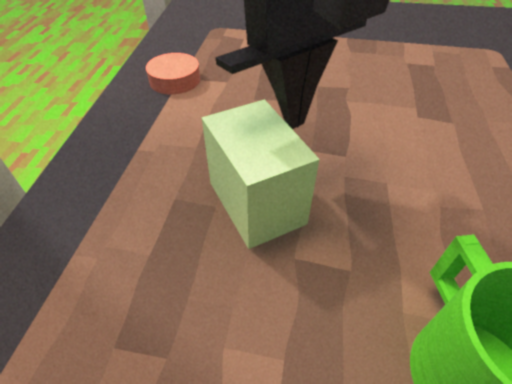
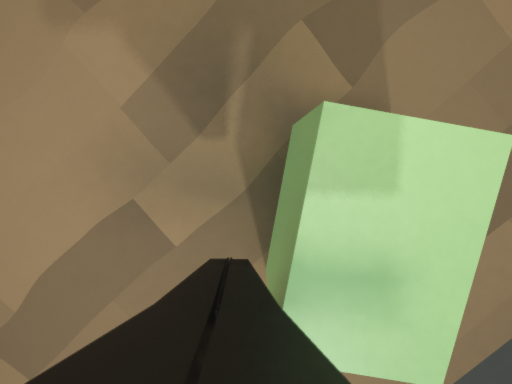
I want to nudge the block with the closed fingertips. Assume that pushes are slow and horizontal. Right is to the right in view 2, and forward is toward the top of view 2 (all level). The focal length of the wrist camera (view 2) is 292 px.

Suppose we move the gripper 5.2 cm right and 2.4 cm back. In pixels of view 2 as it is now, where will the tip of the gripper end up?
(362, 324)

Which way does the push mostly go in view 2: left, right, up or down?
right

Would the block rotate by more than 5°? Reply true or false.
true
